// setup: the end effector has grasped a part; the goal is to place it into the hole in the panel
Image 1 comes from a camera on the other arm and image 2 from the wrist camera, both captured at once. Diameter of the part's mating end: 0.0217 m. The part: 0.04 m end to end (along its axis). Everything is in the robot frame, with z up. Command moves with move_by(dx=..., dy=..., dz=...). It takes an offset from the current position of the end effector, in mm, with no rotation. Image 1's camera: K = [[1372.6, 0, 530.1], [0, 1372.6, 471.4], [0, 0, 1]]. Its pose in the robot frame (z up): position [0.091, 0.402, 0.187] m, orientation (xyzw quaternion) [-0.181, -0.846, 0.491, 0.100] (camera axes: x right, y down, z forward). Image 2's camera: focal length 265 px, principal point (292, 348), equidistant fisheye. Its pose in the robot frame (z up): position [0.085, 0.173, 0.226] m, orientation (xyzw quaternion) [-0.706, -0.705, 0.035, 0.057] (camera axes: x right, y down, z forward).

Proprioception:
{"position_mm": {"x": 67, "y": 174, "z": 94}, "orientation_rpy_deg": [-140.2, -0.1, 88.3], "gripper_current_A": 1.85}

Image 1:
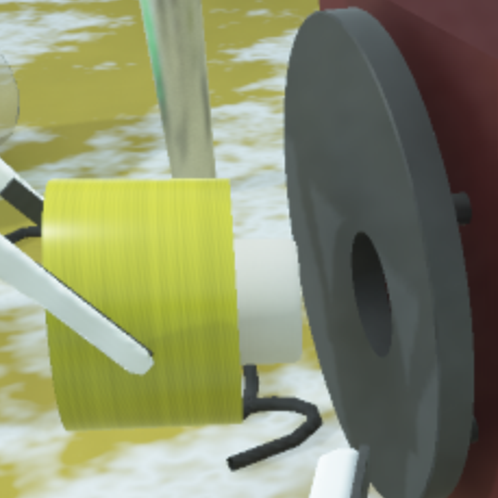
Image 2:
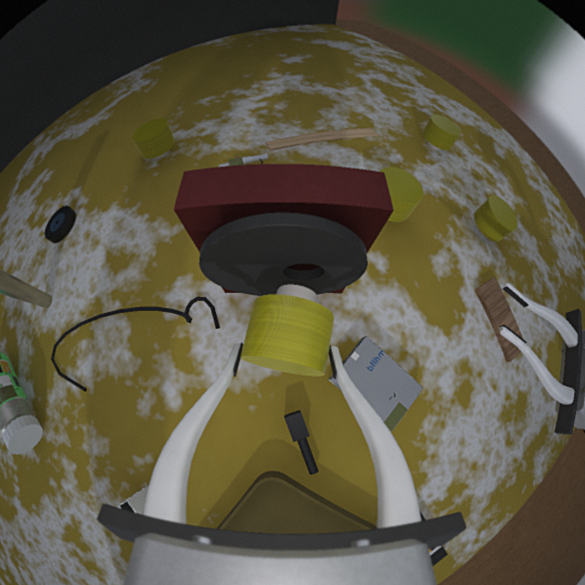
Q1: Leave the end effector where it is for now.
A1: move_by(dx=0, dy=0, dz=0)
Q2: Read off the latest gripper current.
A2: 1.85 A
